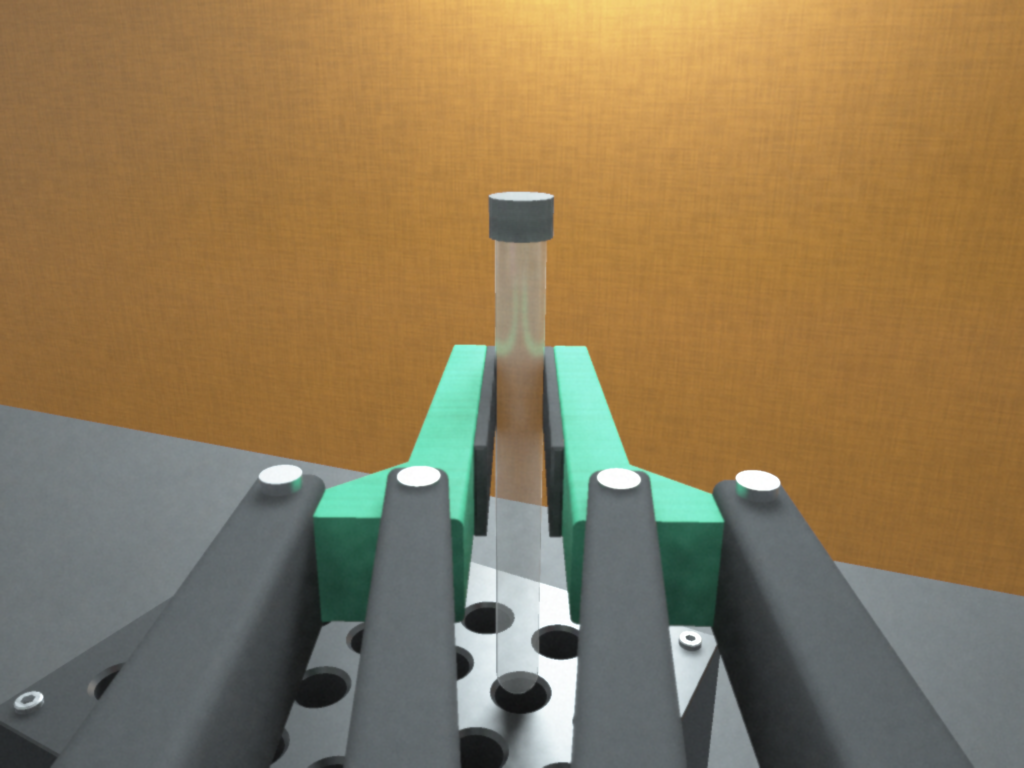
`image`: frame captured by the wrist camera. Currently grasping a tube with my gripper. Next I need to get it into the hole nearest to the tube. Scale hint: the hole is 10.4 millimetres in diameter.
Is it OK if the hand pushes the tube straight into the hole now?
Not yet. Move the tube 1 mm right. Then slide it straight in.
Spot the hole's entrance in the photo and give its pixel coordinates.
(520,691)
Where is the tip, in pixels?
(517,688)
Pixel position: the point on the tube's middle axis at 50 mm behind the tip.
(519,457)
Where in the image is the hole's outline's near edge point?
(520,710)
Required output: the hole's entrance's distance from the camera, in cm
17.6 cm
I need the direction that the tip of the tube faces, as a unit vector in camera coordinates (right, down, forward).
[0.00, 0.94, 0.34]
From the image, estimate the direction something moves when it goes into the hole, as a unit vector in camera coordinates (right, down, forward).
[-0.01, 0.94, 0.34]
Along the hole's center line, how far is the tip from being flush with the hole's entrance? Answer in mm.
1 mm
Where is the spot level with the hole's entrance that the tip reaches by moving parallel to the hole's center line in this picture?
(517,692)
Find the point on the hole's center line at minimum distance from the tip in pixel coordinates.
(520,687)
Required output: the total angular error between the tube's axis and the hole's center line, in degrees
0°
